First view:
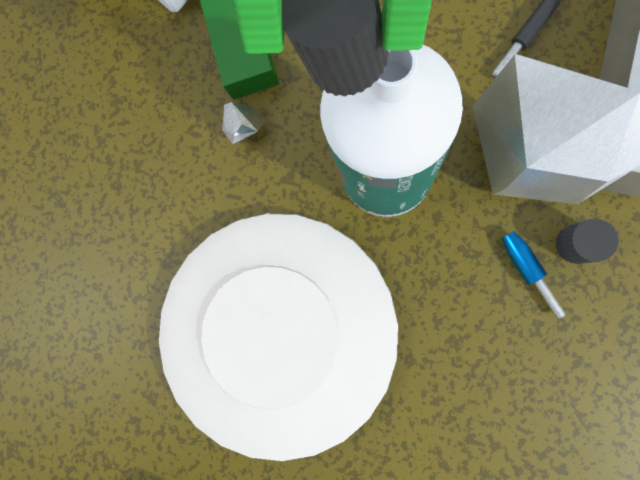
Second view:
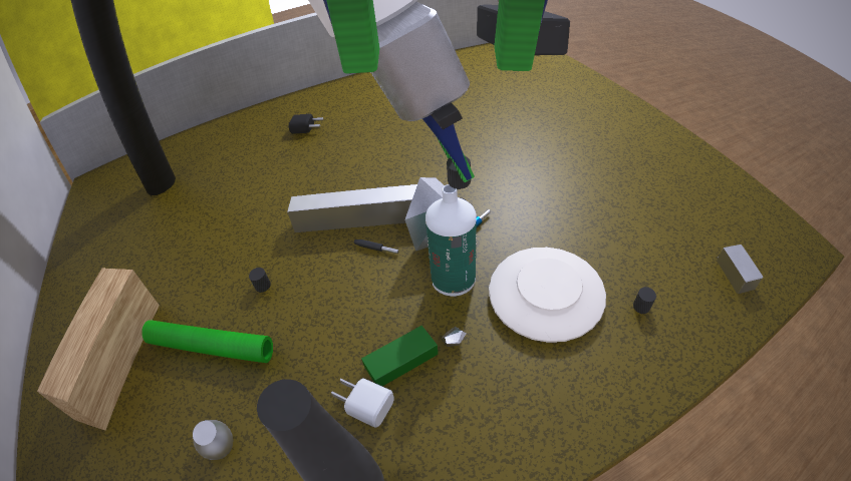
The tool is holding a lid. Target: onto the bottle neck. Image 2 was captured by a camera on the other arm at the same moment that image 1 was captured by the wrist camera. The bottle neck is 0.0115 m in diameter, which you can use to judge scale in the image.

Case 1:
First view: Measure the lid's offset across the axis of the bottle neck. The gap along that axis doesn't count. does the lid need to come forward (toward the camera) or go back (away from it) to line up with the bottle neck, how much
back, 4.5 mm
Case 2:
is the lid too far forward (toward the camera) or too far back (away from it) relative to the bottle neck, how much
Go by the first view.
too far forward, 4.5 mm
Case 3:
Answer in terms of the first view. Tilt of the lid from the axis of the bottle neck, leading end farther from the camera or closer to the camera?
Closer
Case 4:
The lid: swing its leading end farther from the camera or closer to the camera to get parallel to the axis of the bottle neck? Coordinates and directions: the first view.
Farther
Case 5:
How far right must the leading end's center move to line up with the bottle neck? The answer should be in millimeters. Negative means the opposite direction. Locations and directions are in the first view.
9.6
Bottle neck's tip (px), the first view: [392, 62]
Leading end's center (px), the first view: [347, 57]
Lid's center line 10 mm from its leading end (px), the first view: [336, 29]
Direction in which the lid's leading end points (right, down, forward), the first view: [0.25, 0.14, 0.96]
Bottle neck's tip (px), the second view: [449, 189]
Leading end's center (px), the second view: [459, 180]
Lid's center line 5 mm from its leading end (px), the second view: [459, 176]
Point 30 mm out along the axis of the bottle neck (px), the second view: [447, 156]
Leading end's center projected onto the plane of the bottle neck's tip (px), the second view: [459, 195]
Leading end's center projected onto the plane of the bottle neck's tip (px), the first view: [351, 84]
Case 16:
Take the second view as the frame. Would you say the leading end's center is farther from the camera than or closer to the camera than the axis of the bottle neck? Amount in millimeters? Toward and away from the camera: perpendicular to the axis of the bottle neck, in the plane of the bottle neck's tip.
7.5 mm closer
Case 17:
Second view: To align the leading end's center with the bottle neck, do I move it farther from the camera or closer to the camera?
Farther
